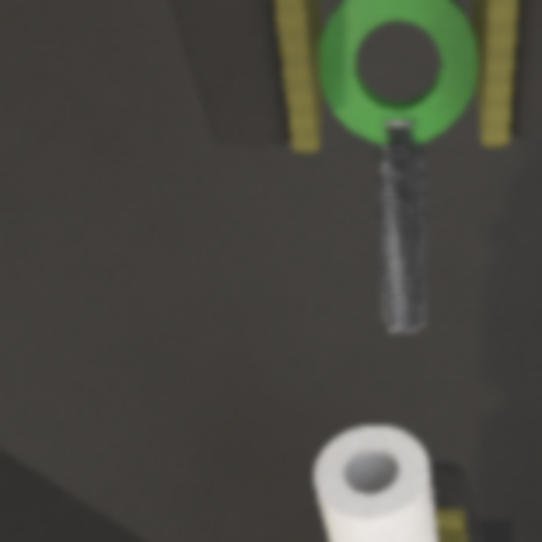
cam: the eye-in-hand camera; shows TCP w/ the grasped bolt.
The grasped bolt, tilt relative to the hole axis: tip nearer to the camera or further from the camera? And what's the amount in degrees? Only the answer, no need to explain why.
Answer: Nearer, 17°

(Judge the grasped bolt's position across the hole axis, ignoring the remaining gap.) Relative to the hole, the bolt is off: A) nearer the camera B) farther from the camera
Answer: B

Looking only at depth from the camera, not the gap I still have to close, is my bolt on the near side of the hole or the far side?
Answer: It's on the far side.

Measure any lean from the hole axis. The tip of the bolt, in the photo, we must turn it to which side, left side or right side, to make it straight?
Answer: right

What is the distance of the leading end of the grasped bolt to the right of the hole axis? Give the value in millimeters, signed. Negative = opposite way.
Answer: +5
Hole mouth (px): (371, 471)
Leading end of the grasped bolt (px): (404, 323)
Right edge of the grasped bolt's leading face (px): (426, 322)
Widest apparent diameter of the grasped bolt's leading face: 43 px
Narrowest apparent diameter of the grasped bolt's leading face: 21 px
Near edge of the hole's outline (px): (374, 494)
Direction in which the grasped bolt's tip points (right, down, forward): [0.03, 0.82, 0.58]
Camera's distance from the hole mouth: 8.8 cm
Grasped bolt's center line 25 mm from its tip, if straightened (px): (375, 85)
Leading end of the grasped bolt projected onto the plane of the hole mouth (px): (406, 339)
